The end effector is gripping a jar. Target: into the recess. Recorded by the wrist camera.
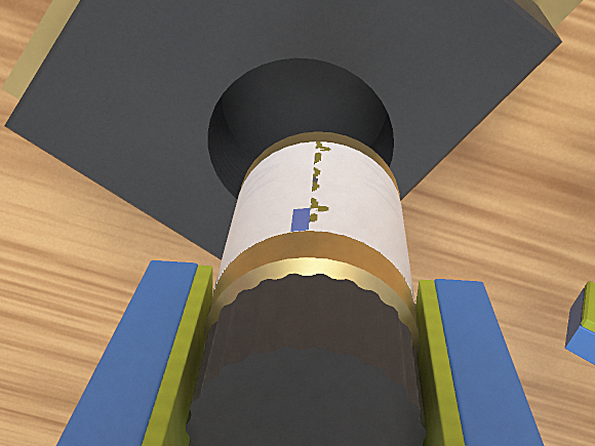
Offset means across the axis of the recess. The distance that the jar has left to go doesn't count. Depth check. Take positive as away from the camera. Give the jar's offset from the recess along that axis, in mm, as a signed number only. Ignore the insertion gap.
-2.5

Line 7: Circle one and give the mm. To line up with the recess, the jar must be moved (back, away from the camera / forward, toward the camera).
Back, away from the camera, 2.5 mm

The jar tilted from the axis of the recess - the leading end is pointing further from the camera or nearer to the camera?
further

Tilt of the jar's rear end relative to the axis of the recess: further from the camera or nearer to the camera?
nearer
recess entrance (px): (300, 146)
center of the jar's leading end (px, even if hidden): (319, 199)
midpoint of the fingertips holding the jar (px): (312, 323)
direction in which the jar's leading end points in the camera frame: [0.07, -0.47, 0.88]
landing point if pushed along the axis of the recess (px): (322, 135)
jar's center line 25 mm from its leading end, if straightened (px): (314, 304)
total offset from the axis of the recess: 4.7 mm
